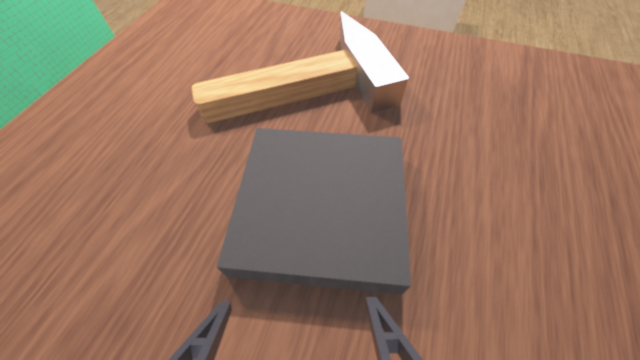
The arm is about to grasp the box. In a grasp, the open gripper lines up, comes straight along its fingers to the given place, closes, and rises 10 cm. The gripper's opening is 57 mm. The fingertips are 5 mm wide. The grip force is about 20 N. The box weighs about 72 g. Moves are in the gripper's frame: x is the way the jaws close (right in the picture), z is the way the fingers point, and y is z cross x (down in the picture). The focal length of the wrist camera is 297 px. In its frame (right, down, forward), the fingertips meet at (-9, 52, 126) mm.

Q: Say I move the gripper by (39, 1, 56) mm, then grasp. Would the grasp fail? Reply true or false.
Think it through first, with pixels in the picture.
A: Open fingertips: (321, 240) and (416, 238)
Their height above the table: 29 mm
Way in: clear.
Between the pads: nothing. They close 6 mm to the side of it.
Answer: true

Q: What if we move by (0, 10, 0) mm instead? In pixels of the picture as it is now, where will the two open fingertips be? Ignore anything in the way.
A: (234, 325) and (365, 321)
